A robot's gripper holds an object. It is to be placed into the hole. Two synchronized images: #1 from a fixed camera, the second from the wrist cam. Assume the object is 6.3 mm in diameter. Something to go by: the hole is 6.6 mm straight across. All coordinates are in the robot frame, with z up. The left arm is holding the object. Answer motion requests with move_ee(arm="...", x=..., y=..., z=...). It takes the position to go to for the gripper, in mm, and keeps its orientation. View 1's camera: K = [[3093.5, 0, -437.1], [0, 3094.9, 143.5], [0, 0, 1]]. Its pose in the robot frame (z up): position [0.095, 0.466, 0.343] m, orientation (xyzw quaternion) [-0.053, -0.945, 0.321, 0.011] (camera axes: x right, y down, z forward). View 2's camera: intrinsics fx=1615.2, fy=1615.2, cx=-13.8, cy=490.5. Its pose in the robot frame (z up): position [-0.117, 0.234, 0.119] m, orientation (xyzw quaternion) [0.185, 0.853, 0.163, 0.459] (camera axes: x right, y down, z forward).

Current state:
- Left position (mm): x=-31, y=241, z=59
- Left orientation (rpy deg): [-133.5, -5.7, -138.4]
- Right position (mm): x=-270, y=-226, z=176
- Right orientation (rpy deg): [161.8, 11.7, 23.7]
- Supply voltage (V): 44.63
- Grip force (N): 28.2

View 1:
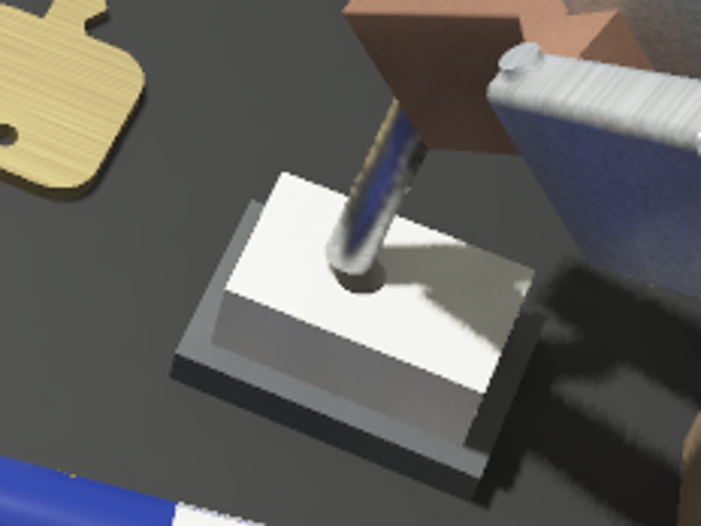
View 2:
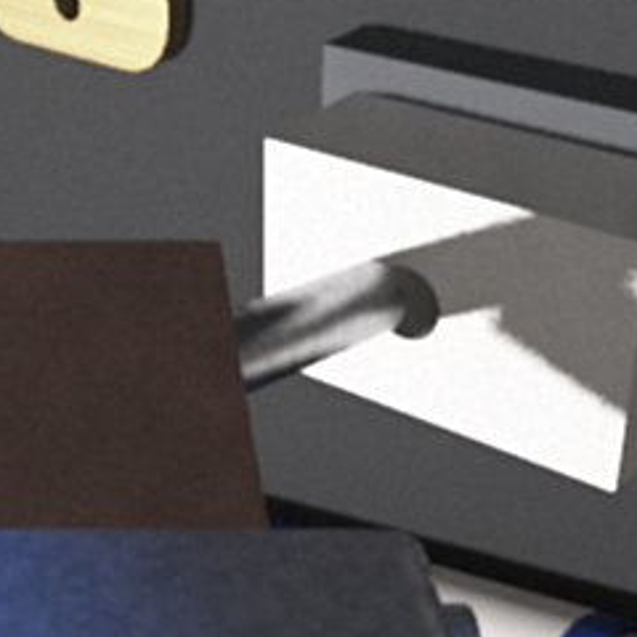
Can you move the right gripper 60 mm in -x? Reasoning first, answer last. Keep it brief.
Now at x=-270, y=-226, z=176
Move by x=-60, y=0, z=0
x: -270 - 60 = -330
y: -226 + 0 = -226
z: 176 + 0 = 176
Answer: move_ee(arm="right", x=-330, y=-226, z=176)
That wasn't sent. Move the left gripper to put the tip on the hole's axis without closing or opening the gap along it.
move_ee(arm="left", x=-32, y=243, z=59)
